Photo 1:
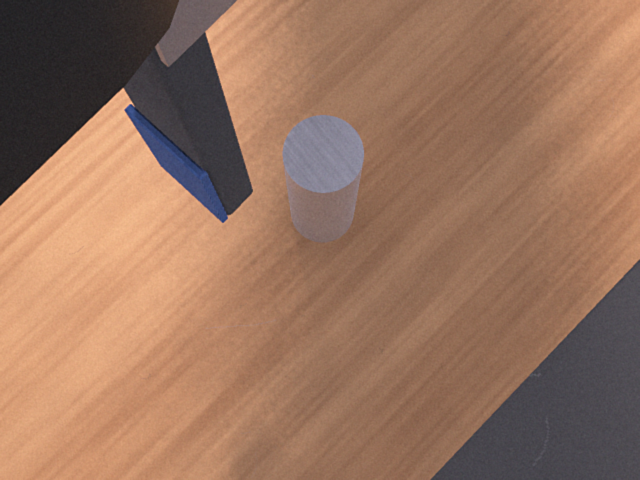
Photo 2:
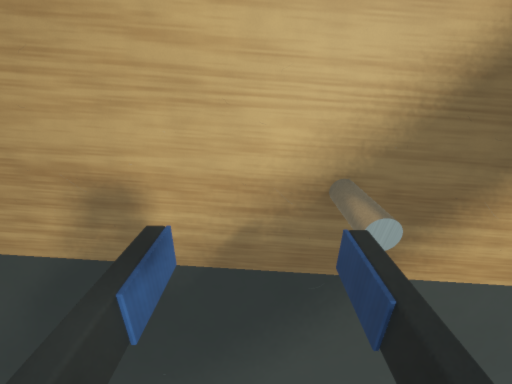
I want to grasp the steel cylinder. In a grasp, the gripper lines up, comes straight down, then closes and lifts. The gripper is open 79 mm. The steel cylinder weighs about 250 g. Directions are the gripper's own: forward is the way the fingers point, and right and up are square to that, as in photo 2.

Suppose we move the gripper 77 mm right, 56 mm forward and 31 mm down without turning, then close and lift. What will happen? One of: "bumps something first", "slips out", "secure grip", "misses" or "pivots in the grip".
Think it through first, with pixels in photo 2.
Open fingertips: [306, 237] and [409, 239]
Their height above the table: 44 mm
Way in: clear.
The fingers overlap it by 27 mm from their tips.
They meet a corner or a slope.
That's too steep for friction to hold.
Answer: slips out
